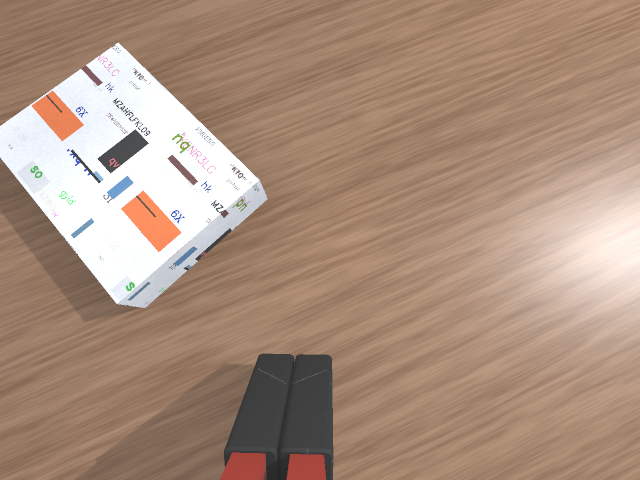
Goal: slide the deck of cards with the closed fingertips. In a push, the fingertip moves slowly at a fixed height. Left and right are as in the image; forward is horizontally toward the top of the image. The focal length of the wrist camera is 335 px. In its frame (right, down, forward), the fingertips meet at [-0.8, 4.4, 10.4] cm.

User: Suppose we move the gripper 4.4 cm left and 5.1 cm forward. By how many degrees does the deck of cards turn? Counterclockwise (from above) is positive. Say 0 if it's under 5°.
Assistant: 0

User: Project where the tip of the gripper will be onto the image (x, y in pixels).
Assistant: [173, 225]

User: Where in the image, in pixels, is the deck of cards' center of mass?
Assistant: [131, 169]
